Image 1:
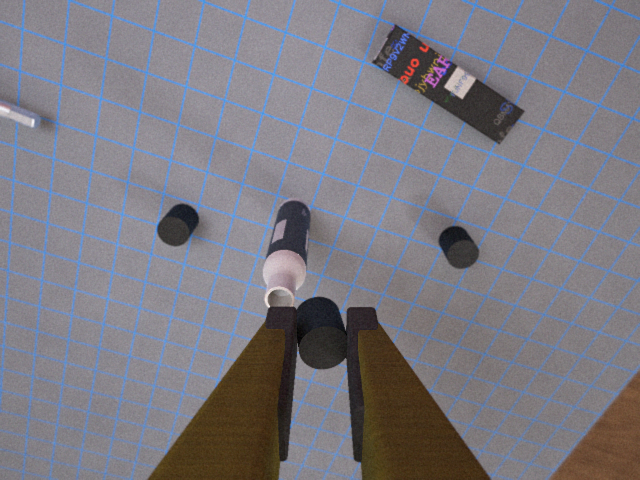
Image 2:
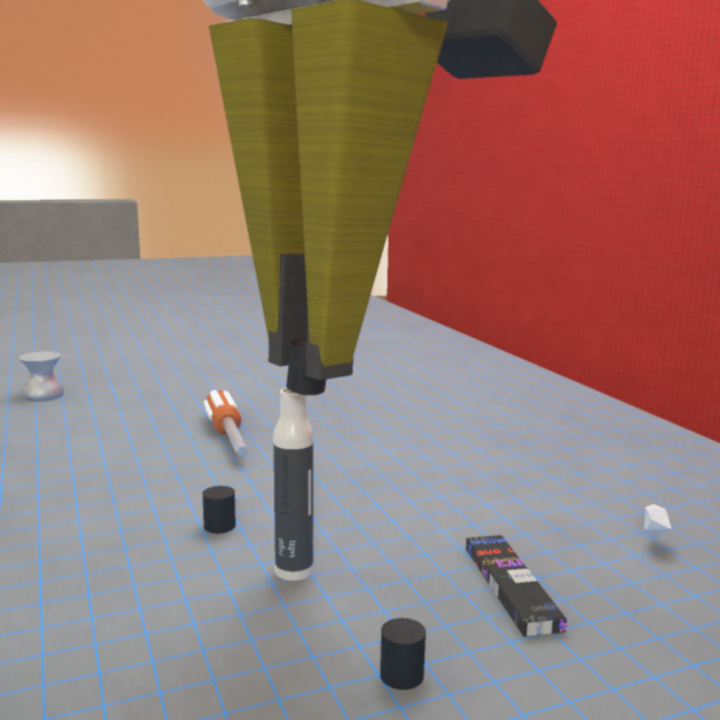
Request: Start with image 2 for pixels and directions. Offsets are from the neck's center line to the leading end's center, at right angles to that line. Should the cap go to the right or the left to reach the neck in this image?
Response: The left
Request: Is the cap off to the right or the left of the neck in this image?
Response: The right
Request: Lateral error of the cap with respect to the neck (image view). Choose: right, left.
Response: Right
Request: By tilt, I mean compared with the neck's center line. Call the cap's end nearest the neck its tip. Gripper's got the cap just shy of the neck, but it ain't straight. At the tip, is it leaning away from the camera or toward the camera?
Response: Away
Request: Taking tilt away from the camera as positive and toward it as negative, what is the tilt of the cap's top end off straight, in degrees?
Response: -5°
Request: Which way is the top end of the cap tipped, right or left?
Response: It's tipped right.
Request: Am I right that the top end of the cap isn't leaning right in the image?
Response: No
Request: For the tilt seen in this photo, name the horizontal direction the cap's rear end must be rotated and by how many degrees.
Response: Left, 7°
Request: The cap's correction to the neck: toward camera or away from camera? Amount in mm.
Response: Away from camera, 12 mm.
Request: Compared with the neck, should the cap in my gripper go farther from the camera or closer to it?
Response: It should go farther from the camera.
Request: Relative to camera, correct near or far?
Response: Far
